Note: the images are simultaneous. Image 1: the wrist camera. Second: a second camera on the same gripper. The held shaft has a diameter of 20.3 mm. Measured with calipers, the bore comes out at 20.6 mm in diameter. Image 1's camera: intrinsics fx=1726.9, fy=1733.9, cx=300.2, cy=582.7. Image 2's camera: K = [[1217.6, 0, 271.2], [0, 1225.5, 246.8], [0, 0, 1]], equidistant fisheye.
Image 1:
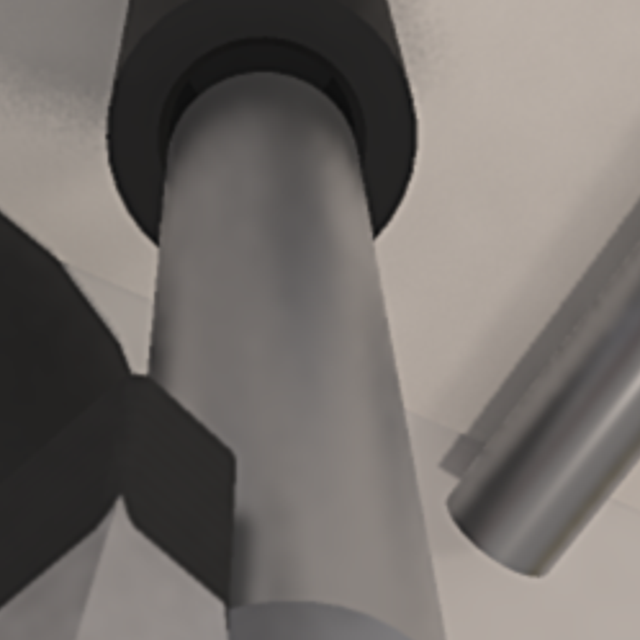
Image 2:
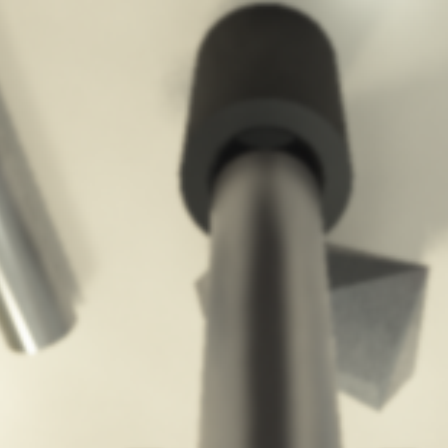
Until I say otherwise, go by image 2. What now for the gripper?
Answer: It's lined up and straight, so guide it straight in.

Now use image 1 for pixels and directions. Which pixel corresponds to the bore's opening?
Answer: (262, 142)

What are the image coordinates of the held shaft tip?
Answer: (262, 168)

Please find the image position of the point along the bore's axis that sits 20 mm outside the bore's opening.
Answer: (264, 210)

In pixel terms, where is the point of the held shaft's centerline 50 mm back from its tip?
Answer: (271, 376)

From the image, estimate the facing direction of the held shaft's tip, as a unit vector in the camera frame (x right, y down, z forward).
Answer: [-0.03, -0.54, 0.84]

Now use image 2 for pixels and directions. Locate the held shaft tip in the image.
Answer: (265, 198)

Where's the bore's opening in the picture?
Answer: (265, 180)

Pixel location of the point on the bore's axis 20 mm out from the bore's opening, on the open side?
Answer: (265, 229)

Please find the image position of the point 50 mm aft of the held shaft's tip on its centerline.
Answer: (268, 350)

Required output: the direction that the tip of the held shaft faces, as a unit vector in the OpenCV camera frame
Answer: [-0.01, -0.50, 0.87]

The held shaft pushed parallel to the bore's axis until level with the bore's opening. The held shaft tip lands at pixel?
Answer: (265, 180)

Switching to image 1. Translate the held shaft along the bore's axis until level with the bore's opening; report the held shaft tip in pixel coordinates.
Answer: (262, 142)
